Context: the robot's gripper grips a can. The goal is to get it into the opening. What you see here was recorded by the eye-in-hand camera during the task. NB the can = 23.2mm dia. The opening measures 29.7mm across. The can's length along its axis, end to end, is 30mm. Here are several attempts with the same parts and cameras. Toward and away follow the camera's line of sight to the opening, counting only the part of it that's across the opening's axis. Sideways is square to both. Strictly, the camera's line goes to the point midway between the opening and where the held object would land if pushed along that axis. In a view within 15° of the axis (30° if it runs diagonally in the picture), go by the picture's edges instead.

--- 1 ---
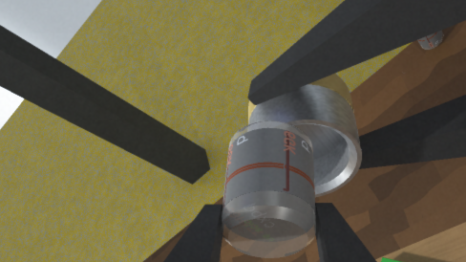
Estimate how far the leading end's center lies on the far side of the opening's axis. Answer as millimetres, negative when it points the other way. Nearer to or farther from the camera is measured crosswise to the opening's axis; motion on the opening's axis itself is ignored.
-16.5
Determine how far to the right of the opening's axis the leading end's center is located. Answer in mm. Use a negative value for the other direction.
-9.6
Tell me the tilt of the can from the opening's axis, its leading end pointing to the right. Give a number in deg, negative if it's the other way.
2
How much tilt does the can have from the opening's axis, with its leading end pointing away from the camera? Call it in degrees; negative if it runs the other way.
-2
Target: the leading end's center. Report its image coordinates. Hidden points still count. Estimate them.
(271, 146)

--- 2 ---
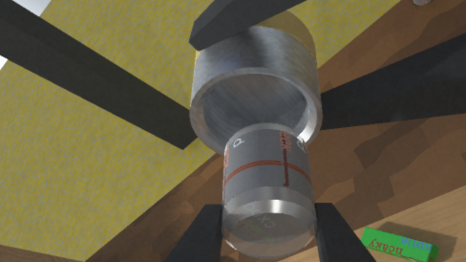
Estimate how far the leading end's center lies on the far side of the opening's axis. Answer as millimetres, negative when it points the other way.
5.1
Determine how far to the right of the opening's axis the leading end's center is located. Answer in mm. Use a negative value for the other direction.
2.6
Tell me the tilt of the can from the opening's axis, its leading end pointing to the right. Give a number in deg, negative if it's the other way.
-1
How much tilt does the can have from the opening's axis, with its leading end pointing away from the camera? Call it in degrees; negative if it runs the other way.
7
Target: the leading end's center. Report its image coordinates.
(266, 150)

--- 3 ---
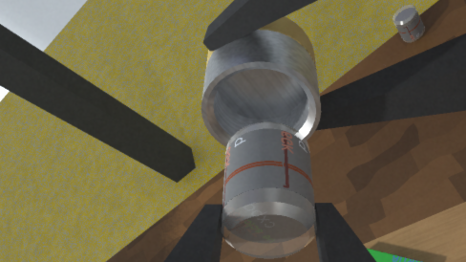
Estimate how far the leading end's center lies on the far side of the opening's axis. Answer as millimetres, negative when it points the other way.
-2.2
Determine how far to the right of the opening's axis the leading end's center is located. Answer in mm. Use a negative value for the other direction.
1.8
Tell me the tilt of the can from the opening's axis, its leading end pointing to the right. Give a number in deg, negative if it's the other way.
0
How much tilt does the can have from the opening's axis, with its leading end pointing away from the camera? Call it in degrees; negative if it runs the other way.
0
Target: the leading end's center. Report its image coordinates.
(268, 149)

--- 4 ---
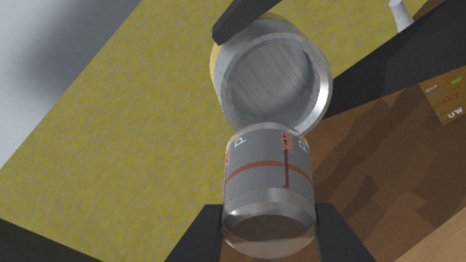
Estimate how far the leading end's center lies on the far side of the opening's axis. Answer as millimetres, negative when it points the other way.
1.4
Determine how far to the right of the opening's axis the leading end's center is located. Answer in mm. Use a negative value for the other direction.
-10.7
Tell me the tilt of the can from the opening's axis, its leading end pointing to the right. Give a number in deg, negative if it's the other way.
18
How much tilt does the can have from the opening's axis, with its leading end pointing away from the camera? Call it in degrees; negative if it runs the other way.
-9
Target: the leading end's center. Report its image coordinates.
(268, 149)

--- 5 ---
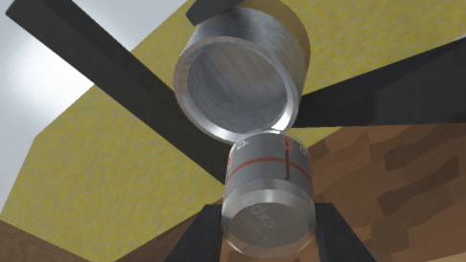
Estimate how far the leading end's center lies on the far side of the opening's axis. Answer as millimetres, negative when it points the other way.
7.1
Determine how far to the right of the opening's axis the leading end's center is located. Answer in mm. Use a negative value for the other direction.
14.8
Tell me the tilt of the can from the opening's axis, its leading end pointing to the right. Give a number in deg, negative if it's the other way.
-8
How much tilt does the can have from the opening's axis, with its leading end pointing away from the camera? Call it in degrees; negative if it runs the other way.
11
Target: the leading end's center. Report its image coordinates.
(269, 159)
